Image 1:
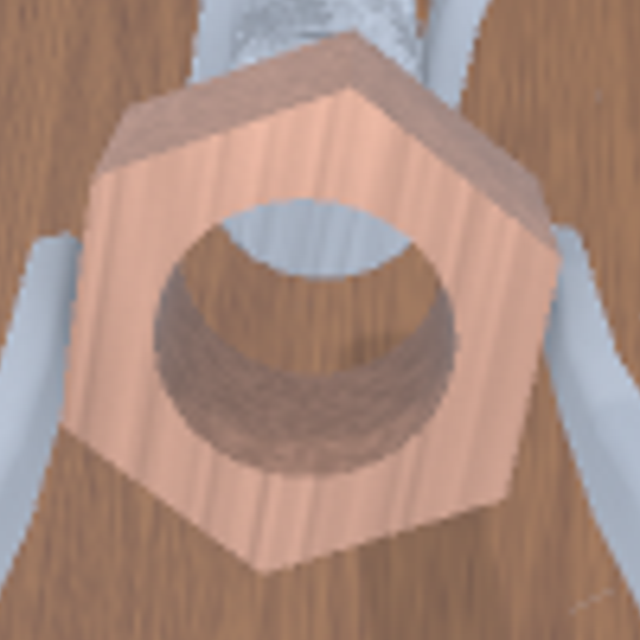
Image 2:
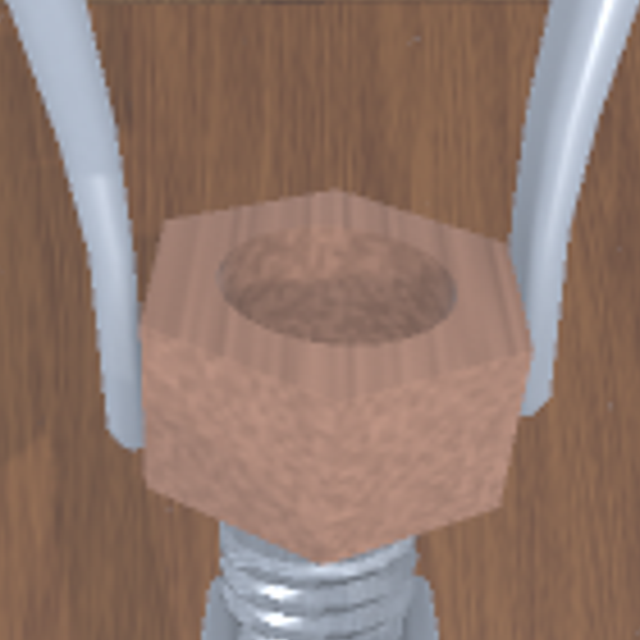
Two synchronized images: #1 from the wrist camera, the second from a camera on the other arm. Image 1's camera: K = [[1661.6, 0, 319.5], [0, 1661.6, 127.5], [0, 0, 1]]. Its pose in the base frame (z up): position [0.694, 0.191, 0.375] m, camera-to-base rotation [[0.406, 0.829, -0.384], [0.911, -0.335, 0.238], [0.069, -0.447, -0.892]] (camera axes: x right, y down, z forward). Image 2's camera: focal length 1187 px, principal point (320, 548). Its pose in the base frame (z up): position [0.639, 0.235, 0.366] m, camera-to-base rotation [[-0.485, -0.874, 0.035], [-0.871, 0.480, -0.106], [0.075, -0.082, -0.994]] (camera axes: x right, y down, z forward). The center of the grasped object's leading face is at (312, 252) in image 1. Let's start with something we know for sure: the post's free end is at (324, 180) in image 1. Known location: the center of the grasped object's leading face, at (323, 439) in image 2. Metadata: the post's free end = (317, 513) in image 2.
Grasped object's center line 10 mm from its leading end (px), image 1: (308, 302)
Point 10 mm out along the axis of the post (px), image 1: (327, 241)
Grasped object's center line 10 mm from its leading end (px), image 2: (331, 350)
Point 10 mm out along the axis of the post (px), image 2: (317, 421)
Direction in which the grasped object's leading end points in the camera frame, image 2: [-0.07, 0.75, 0.66]
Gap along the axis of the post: 6.4 mm
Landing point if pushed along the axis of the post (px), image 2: (323, 497)
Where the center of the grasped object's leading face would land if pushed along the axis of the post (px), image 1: (311, 213)

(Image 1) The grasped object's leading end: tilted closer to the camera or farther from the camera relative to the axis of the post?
Farther

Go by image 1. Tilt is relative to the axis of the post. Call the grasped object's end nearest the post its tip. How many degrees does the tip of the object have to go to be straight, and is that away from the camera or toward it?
9.0°, toward the camera

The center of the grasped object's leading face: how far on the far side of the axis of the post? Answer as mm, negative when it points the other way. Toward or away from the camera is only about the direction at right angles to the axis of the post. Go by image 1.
3.0

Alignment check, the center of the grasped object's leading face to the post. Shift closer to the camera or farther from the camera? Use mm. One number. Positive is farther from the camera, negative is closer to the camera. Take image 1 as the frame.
-3.0

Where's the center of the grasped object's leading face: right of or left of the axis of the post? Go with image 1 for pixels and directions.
Left

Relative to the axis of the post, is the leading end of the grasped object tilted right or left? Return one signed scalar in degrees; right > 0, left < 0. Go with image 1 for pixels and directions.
2.3

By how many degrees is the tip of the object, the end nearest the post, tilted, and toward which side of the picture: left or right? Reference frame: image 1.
2.3° to the right
